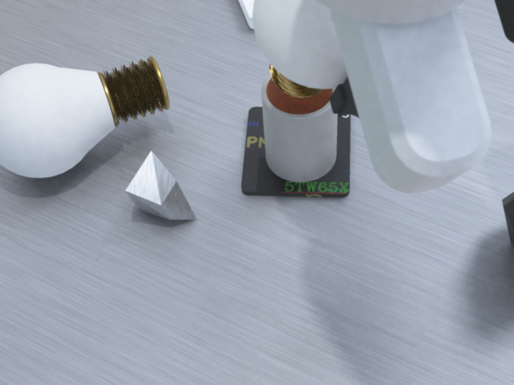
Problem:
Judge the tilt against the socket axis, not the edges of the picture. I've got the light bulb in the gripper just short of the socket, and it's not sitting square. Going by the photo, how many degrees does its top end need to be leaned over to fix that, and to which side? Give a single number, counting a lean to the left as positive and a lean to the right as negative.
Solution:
9°
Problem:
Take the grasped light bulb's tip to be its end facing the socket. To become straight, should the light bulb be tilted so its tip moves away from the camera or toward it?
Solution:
It should be tilted so its tip moves toward the camera.
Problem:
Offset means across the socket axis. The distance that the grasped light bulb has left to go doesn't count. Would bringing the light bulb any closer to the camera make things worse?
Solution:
No
